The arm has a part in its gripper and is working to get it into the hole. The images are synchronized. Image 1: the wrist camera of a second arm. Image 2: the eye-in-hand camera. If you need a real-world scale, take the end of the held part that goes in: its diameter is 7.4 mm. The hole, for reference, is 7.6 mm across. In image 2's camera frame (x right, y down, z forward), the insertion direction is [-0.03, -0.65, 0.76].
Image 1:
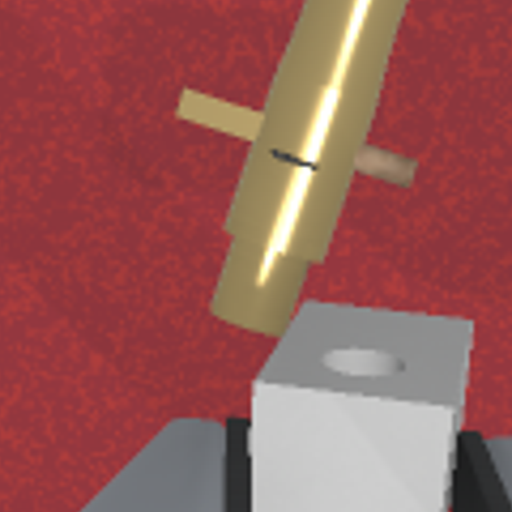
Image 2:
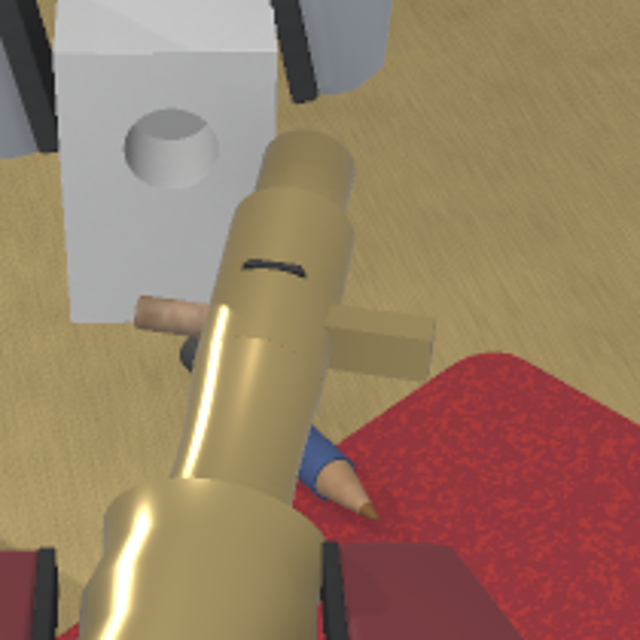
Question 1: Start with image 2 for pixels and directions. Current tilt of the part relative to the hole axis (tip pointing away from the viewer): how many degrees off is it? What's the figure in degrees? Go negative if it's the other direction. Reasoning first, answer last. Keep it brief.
If it were straight, the part would be seen about 33° from end-on
It's seen about 46° from end-on
Its tail end leans 46 - 33 = 13° away from the viewer, so its tip points toward the viewer
Answer: -13
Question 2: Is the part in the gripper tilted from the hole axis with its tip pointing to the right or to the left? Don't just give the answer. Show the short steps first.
Tip at (309, 161)
30 mm back along its center line: (237, 464)
If it were straight, that would be at (337, 404)
The difference has a component of 102.2 px to the left
At about 14.6 px/mm, that's 102.2 / 14.6 = 7.0 mm
Its tail end leans asin(7.0 / 30) = 13° that way, so its tip points to the right
Answer: right
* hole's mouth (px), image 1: (363, 362)
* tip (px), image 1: (247, 323)
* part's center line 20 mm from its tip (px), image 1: (317, 114)
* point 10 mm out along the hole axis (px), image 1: (372, 256)
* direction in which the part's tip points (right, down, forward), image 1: [-0.31, 0.94, 0.15]
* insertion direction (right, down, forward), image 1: [-0.05, 0.95, 0.32]
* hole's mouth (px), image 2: (171, 149)
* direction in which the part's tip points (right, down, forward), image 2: [0.19, -0.79, 0.59]
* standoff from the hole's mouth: 2.4 mm
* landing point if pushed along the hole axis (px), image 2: (307, 145)
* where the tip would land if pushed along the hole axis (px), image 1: (245, 348)
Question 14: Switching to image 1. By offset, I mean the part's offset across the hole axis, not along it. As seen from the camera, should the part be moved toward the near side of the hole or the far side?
near
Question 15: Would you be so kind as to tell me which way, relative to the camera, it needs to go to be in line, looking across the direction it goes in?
Toward the camera
